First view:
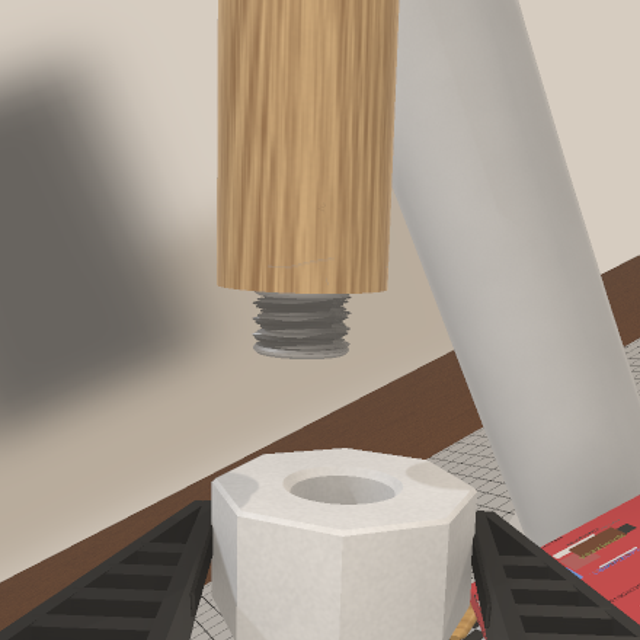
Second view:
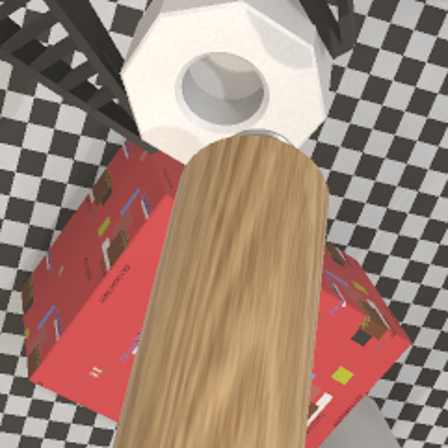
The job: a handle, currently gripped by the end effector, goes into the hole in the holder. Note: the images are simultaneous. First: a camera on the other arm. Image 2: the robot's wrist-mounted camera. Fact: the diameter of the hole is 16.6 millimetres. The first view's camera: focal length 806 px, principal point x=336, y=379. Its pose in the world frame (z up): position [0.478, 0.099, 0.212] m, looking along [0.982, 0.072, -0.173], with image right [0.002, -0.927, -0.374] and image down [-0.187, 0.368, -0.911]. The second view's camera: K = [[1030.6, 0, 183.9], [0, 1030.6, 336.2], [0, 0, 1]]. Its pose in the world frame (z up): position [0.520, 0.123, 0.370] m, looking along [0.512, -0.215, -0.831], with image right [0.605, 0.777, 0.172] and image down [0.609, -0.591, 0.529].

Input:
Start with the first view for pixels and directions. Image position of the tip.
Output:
x=301, y=352

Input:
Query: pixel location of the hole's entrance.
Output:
x=342, y=484

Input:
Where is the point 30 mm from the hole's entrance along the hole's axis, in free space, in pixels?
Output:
x=349, y=293

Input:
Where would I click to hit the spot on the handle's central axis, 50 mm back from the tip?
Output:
x=308, y=21

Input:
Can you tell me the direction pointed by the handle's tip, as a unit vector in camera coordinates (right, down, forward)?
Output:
[-0.03, 0.98, 0.19]

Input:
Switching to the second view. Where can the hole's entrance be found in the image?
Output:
x=221, y=94

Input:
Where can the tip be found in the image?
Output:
x=259, y=161

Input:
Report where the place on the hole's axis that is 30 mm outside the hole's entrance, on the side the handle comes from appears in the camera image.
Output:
x=199, y=188

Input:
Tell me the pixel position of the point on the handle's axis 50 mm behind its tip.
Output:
x=224, y=360

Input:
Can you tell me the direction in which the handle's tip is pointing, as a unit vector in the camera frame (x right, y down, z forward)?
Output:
[0.16, -0.72, 0.67]

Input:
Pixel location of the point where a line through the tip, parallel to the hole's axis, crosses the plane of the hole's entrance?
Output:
x=270, y=101

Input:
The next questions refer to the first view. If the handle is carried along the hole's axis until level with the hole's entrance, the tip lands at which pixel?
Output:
x=298, y=470

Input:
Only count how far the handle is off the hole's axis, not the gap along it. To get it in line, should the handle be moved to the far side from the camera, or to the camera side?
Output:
To the camera side, 6.5 mm.

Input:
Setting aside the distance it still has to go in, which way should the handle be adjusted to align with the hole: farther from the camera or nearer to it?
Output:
Nearer
